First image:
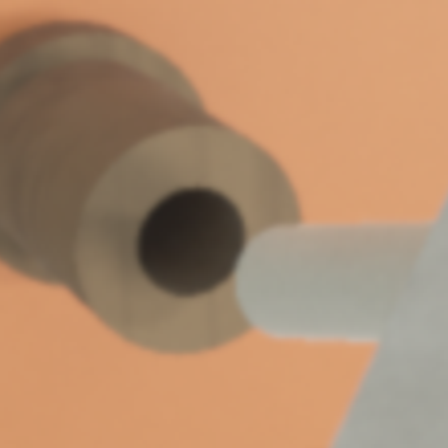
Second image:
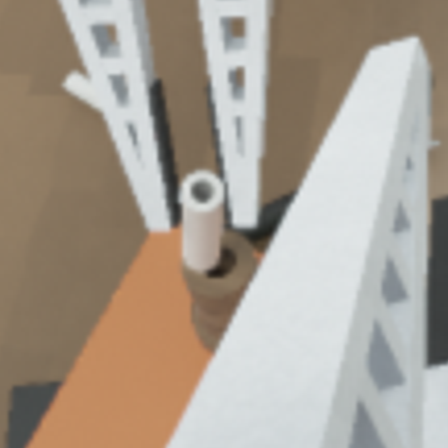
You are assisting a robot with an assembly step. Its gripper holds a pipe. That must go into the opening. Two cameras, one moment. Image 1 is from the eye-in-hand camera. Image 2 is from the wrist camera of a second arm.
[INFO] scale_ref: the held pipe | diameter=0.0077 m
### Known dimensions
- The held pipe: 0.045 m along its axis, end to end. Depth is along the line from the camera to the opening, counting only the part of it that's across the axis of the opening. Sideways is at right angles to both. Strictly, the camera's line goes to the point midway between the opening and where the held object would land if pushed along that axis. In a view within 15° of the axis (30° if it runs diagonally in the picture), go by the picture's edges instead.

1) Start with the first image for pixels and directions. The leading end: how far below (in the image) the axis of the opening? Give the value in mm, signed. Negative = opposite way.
0.7
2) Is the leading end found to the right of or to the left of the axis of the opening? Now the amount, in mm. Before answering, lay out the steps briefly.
Leading end at [286, 281], opening at [191, 241]
Gap along the axis ≈ 9.8 mm
Pushed straight in, it lands at [237, 244]
Its miss has a component of 45.1 px to the right
Scale that way ≈ 13.58 px/mm
Offset = 45.1 / 13.58 = 3.3 mm
Answer: Right, 3.3 mm
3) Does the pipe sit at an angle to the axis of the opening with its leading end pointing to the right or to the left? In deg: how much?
Left, 8°
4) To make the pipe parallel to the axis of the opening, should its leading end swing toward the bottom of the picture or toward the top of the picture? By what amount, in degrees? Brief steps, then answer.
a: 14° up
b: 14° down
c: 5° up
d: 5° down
Leading end at [286, 281]
10 mm back along its center line: [357, 282]
If it were straight, that would be at [342, 323]
The difference has a component of 36.2 px toward the top of the picture
At about 14.67 px/mm, that's 36.2 / 14.67 = 2.5 mm
Its back end leans asin(2.5 / 10) = 14° that way, so its leading end points toward the bottom of the picture
Answer: a
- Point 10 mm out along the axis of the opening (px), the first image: [241, 279]
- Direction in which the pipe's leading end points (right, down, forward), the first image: [-0.58, 0.03, 0.82]
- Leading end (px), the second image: [201, 253]
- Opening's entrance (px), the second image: [218, 262]
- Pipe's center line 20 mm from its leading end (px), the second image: [201, 228]
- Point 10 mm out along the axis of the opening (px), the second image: [211, 241]
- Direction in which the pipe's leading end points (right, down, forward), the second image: [-0.19, 0.36, 0.91]
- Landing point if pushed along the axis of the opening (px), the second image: [208, 273]
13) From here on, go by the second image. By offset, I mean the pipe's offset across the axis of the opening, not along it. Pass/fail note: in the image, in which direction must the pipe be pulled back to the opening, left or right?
Right
